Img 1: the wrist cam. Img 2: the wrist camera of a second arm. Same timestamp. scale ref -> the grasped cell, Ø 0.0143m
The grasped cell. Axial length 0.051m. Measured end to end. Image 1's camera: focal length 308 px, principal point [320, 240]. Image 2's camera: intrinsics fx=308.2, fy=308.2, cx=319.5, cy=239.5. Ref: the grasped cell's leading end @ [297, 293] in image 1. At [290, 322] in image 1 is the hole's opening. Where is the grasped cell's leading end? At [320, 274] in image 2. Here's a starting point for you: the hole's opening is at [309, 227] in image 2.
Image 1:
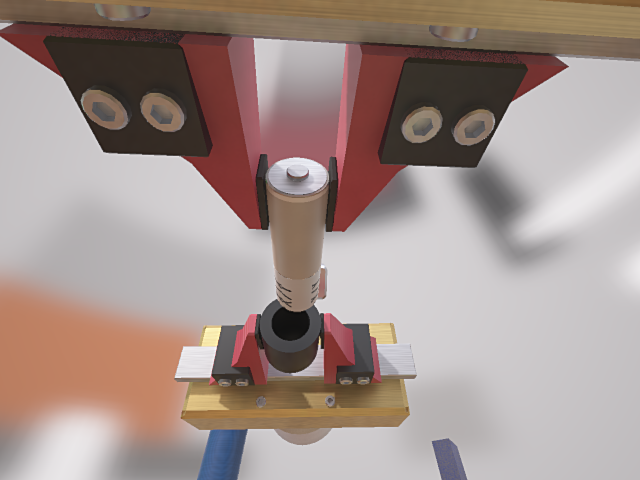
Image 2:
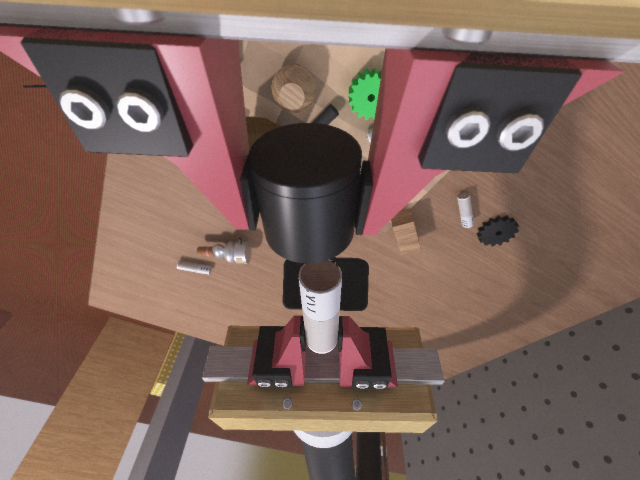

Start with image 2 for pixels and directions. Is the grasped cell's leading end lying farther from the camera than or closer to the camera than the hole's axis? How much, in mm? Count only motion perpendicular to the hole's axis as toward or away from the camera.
0 mm
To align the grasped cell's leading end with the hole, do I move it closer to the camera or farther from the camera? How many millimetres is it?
0 mm
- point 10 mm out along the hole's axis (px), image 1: [290, 310]
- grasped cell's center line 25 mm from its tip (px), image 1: [297, 247]
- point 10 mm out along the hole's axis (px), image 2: [310, 250]
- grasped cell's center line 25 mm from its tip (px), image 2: [321, 311]
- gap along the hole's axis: 22 mm
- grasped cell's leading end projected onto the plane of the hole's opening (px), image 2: [319, 227]
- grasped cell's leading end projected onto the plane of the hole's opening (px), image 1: [297, 322]
